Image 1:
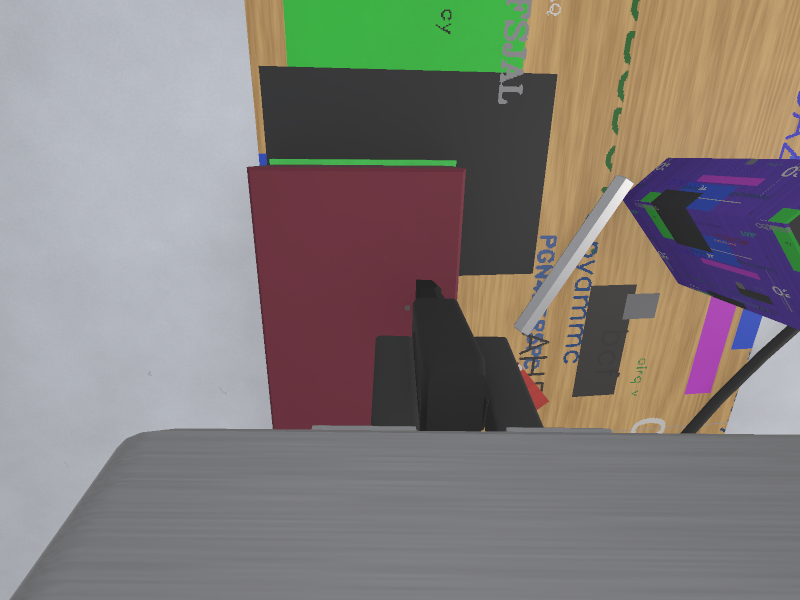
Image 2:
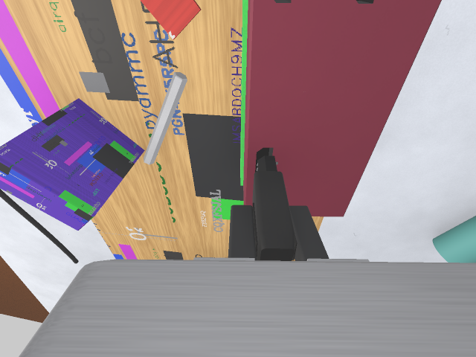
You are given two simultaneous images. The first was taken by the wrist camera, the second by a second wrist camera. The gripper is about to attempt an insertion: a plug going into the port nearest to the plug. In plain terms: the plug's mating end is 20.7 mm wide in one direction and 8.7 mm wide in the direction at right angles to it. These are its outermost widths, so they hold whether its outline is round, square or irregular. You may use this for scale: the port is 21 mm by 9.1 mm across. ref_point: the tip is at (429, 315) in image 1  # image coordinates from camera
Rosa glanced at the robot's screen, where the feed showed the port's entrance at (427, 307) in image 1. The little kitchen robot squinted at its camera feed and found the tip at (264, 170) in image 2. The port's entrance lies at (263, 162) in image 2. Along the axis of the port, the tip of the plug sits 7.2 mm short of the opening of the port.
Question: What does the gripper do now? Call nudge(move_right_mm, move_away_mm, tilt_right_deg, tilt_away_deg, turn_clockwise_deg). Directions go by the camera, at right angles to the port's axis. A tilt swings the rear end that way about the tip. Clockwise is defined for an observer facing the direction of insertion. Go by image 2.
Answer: nudge(0.0, 0.0, 0, 0, 0)
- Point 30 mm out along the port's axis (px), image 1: (437, 345)
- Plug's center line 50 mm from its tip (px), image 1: (451, 399)
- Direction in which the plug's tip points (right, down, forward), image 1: [0.00, -0.32, 0.95]
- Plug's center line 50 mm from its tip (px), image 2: (273, 250)
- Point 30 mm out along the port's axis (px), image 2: (268, 200)
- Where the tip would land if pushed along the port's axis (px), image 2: (263, 162)
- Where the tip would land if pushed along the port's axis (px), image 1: (427, 307)
